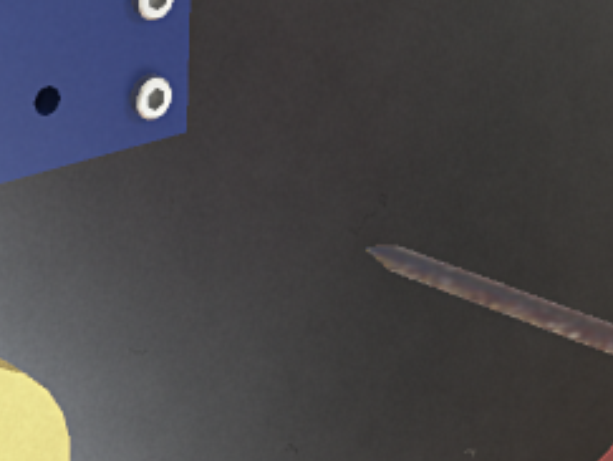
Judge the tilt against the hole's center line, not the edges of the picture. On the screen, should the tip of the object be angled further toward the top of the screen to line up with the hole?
Yes

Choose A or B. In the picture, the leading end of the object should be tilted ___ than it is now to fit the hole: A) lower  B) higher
B

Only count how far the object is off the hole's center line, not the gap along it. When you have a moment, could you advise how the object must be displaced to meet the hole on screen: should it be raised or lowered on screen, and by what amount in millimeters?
Lowered, 1 mm

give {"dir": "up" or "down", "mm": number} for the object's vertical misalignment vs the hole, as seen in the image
{"dir": "up", "mm": 1}

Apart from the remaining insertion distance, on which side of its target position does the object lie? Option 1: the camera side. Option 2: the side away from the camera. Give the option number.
2

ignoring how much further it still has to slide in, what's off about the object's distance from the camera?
it's too far

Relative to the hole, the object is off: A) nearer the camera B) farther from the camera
B

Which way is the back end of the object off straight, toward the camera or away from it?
Toward the camera, by 5°.

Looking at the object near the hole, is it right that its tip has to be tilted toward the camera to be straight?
Yes
